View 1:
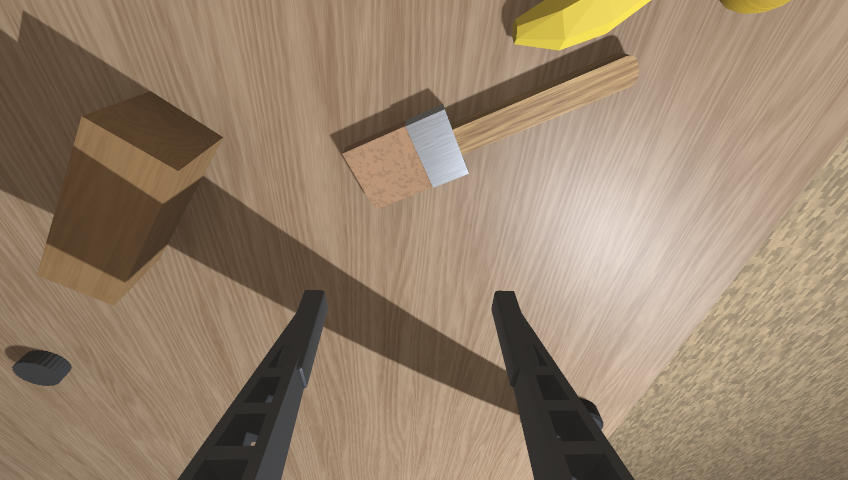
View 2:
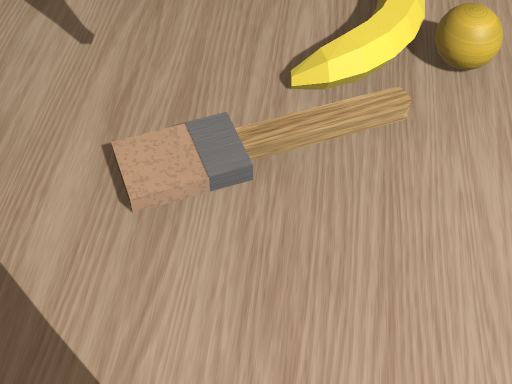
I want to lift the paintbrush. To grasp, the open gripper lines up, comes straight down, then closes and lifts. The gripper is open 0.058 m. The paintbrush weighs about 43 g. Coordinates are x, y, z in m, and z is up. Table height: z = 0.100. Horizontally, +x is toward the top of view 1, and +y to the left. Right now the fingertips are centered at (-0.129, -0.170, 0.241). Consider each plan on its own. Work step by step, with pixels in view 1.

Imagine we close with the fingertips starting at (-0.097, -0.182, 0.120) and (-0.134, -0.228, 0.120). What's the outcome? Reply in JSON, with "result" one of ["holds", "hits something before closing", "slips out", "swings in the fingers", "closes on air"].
Open fingertips: (430, 111) and (500, 168)
Their height above the table: 0.020 m
Way in: clear.
Between the pads: nothing. They close 0.007 m short of it.
Answer: {"result": "closes on air"}

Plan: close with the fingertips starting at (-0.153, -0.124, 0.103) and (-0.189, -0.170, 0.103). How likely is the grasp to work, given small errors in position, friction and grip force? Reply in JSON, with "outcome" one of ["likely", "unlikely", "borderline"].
Open fingertips: (347, 186) and (412, 227)
Their height above the table: 0.003 m
Way in: clear.
The fingers overlap it by 0.009 m from their tips.
They only catch its edge, so the first finger pushes it aside.
Answer: {"outcome": "unlikely"}

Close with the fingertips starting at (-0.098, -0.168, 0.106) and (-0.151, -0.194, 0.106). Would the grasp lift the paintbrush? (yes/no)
Open fingertips: (407, 107) and (445, 183)
Their height above the table: 0.006 m
Way in: clear.
The fingers overlap it by 0.007 m from their tips.
Width at the pads: 0.046 m
Once gripped, the pads press on it head-on.
Weight: about 43 g
Center of mass: (458, 138), 0.021 m horizontally from the middle of where it's gripped
The pads can hold that.
Answer: yes
